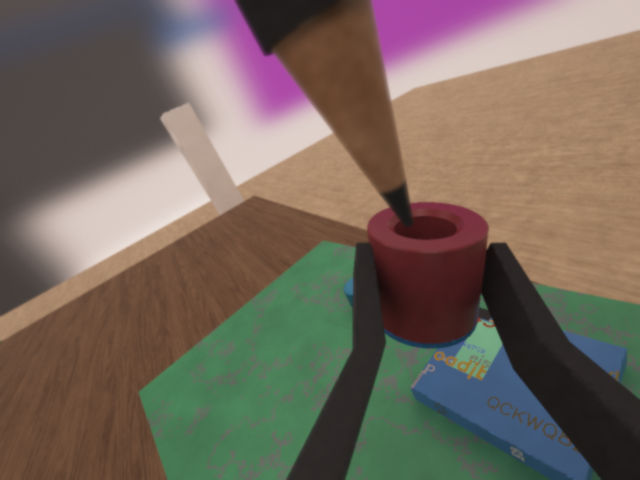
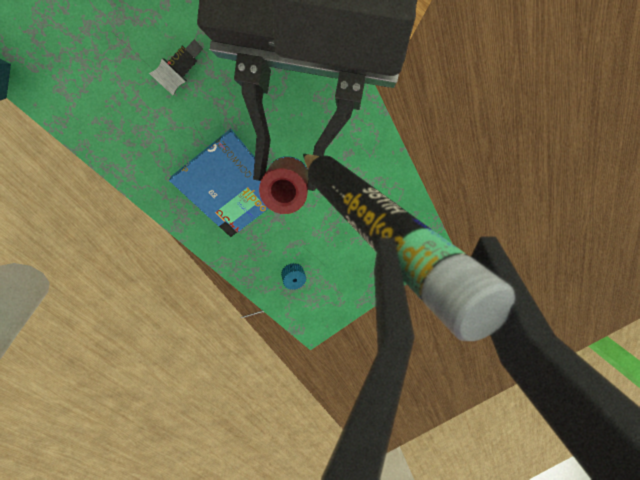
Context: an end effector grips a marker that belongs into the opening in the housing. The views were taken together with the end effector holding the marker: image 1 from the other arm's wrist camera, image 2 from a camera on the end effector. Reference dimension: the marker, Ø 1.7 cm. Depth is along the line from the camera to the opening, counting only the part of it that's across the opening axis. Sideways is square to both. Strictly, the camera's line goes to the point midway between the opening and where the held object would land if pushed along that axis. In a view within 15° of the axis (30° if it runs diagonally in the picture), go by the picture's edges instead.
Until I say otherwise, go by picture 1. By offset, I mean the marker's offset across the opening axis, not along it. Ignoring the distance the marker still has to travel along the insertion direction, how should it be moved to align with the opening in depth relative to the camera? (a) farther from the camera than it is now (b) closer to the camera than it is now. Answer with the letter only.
a

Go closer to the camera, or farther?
Farther.

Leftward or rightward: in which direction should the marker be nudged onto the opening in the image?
Rightward

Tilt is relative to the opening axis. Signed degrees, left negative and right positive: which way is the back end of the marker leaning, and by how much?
-20°

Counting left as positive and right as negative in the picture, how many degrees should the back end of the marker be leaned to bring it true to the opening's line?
-20°

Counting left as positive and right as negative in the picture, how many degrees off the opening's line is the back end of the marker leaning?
20°

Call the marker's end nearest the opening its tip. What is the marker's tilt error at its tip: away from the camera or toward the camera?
The tip is off by 7° away from the camera.

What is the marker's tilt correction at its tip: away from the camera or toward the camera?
The tip needs 7° toward the camera.

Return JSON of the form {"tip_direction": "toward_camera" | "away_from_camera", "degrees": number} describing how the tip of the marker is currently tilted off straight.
{"tip_direction": "away_from_camera", "degrees": 7}
